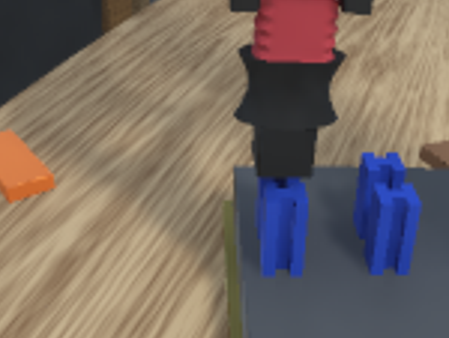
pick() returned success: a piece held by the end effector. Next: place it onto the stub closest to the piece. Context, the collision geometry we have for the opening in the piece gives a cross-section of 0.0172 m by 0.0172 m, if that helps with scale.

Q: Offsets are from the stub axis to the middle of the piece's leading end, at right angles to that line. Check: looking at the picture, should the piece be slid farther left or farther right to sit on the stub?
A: Farther right
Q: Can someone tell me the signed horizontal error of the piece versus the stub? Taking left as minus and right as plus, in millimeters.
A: -3 mm
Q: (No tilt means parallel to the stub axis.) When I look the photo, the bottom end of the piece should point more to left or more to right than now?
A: right
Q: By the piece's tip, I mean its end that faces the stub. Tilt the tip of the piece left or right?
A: Right
